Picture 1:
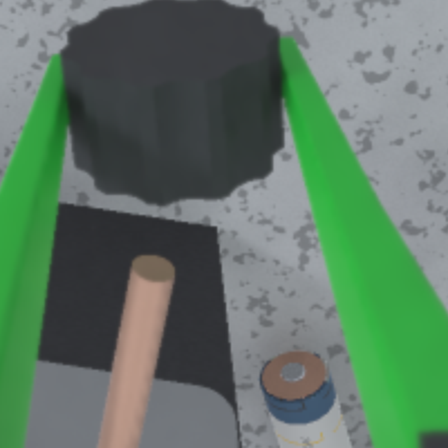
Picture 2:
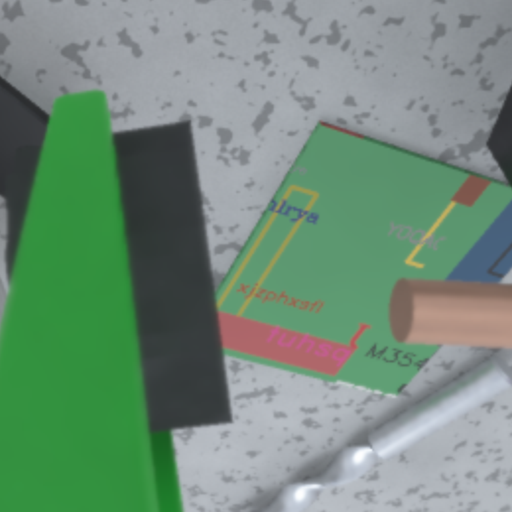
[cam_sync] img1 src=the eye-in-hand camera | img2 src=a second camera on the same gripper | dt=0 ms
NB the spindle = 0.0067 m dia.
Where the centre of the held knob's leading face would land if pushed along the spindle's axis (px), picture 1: x=156, y=252
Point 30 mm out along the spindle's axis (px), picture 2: x=111, y=295
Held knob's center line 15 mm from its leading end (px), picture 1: x=169, y=56
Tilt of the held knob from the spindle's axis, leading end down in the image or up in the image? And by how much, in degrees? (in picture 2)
Up, 10.7 deg
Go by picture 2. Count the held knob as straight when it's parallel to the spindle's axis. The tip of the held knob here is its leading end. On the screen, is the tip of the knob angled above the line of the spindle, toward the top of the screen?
Yes
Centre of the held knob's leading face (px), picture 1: x=177, y=146
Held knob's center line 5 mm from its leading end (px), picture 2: x=164, y=277
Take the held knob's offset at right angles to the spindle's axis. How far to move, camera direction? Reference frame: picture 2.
2.7 mm toward the camera.
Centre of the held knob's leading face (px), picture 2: x=211, y=270
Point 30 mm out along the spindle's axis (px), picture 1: x=188, y=96
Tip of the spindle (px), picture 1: x=153, y=268
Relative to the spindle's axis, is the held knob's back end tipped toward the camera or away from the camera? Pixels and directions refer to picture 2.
Away
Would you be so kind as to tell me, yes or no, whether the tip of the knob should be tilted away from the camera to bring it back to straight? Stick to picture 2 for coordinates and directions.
Yes
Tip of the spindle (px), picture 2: x=401, y=310
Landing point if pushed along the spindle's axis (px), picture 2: x=392, y=280
